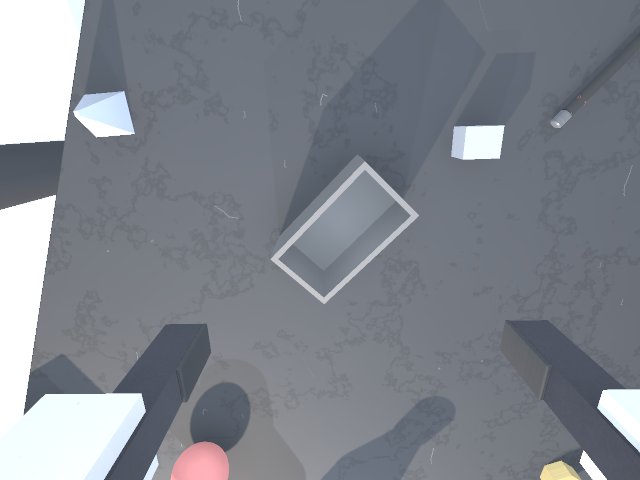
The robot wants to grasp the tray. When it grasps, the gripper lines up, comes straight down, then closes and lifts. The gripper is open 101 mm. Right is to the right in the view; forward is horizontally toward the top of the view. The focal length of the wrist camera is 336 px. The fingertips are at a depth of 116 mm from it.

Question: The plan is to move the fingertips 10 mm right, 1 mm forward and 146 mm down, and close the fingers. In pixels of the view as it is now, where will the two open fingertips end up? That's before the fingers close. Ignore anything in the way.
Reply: [284, 219] and [418, 217]

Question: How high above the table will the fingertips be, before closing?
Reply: 31 mm

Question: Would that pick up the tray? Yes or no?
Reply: Yes
